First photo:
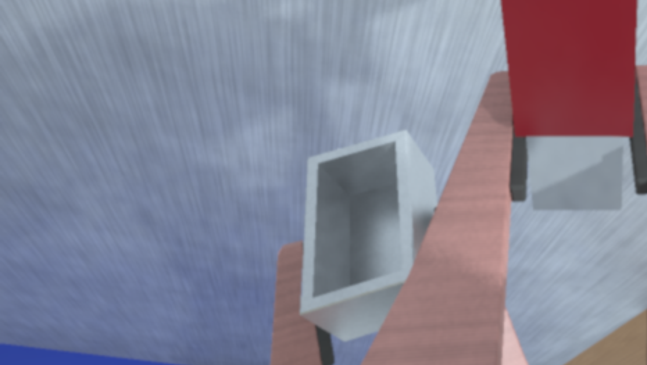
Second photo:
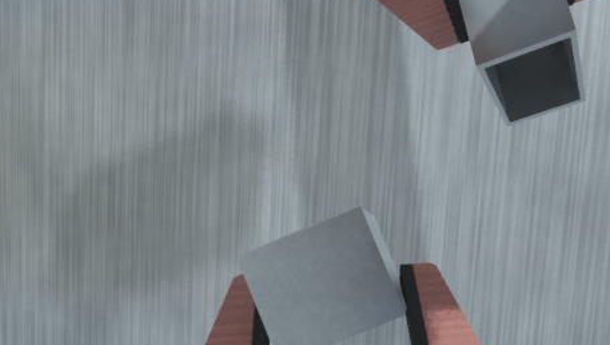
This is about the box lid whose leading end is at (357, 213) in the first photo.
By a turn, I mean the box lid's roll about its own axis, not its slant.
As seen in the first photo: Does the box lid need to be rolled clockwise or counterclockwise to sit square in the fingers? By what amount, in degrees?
Counterclockwise, 7.8 degrees

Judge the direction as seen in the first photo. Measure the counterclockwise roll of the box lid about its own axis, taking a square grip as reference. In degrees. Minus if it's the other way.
-7.8
